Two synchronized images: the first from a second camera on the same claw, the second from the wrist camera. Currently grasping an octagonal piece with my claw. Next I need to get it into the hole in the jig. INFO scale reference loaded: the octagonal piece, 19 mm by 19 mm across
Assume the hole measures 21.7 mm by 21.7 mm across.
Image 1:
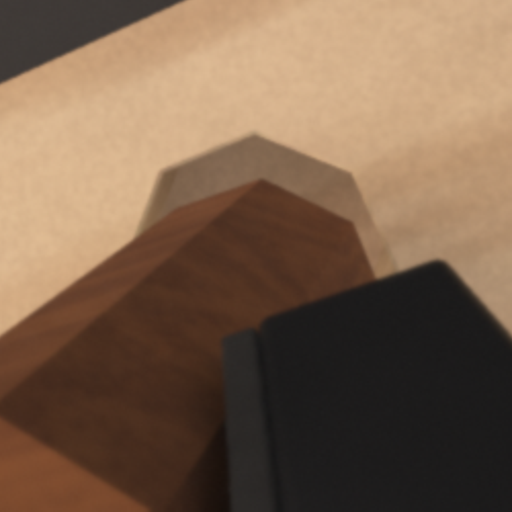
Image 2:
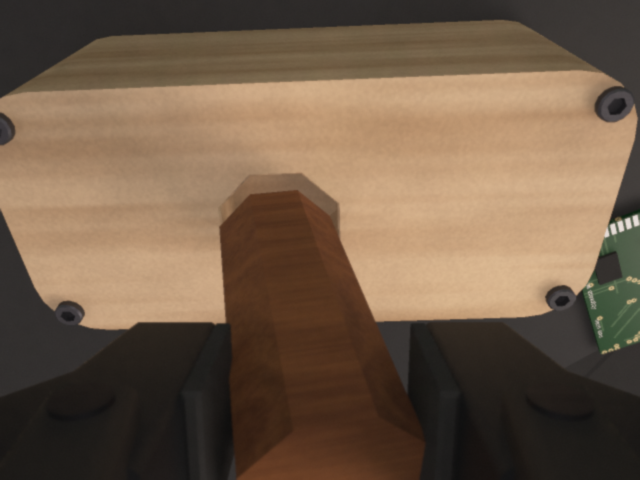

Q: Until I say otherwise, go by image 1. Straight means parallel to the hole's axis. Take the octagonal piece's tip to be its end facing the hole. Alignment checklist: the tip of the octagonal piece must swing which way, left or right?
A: left

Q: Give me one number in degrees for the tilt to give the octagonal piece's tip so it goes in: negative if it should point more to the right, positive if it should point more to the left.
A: +10°

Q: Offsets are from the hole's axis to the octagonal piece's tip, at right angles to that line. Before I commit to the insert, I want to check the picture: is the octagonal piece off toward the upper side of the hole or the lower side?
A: It's off toward the lower side in the picture.

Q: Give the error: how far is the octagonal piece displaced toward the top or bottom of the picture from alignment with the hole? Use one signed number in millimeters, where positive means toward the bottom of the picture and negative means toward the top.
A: +1 mm

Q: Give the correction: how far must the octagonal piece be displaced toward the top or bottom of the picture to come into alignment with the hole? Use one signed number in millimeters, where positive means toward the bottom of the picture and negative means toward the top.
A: -1 mm

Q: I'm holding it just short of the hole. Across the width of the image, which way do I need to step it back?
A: To the left.

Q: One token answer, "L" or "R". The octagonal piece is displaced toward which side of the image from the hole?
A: R

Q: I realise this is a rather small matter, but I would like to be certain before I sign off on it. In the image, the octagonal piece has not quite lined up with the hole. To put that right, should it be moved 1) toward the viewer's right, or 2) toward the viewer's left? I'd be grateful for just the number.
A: 2

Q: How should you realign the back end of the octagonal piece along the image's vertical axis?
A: Tilt it up

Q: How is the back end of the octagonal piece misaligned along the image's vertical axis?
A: Tilted down

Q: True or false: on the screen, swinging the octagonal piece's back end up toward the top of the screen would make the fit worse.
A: False
